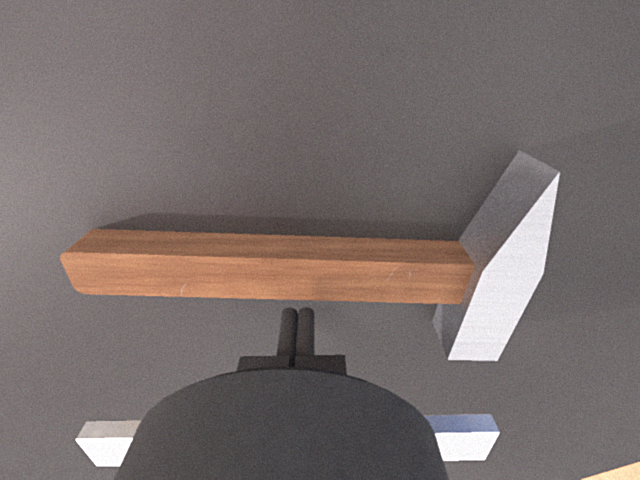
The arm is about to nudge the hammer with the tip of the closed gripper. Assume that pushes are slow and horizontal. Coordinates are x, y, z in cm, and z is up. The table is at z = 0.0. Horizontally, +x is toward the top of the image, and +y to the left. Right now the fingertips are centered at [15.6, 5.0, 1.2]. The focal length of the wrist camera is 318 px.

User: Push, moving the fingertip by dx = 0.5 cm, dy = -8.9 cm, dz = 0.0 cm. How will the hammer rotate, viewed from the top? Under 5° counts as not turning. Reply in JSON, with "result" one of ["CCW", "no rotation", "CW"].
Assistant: {"result": "CCW"}

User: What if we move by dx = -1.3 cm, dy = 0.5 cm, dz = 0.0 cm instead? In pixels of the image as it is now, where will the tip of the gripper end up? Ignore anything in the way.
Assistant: [289, 336]

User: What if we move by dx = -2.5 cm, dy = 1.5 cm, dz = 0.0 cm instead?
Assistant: [269, 353]

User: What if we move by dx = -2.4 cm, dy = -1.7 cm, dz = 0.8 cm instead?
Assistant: [335, 367]

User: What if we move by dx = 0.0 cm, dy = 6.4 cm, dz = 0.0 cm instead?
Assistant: [152, 317]
